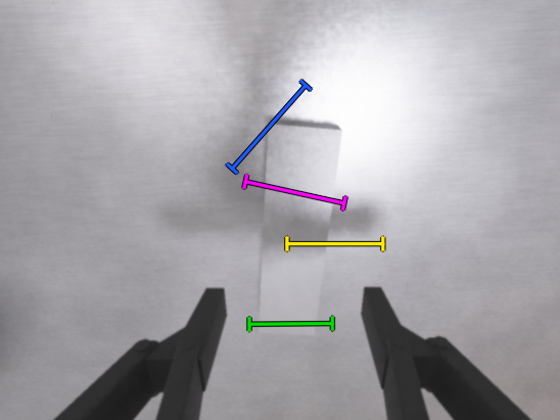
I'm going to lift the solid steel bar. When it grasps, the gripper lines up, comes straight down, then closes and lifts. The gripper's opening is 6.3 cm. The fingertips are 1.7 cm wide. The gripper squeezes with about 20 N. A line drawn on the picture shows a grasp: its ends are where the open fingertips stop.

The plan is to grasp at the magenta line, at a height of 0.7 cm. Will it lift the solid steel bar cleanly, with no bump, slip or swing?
No.
